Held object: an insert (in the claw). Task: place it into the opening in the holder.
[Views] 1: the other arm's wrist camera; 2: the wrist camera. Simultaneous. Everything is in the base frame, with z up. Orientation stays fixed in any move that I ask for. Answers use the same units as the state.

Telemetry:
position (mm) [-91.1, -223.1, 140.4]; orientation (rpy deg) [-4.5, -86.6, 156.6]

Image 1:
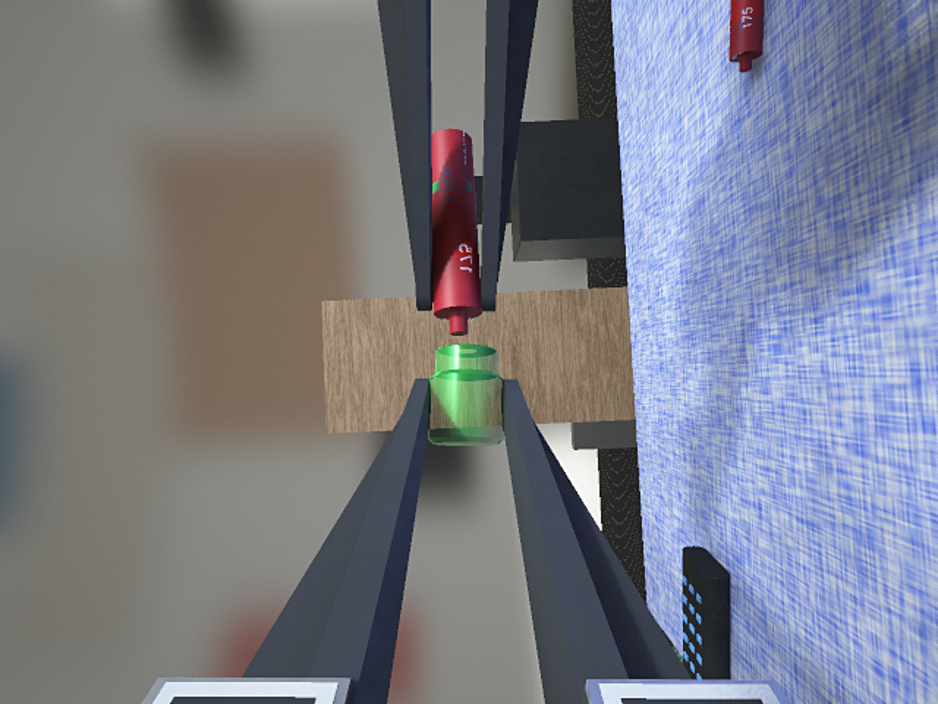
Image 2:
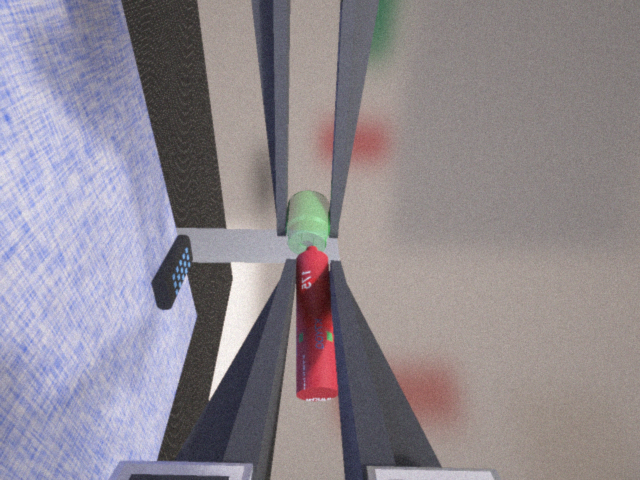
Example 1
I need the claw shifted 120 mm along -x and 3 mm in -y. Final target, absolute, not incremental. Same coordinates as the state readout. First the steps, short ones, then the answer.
Now at [-91.1, -223.1, 140.4]
Move by [-120.0, -3.0, 0.0]
x: -91.1 - 120.0 = -211.1
y: -223.1 - 3.0 = -226.1
z: 140.4 + 0.0 = 140.4
Answer: [-211.1, -226.1, 140.4]
